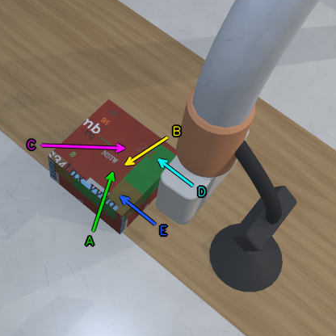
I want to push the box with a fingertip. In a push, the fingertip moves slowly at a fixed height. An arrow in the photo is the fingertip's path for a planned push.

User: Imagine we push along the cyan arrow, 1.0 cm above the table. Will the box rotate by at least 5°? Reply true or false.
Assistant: true
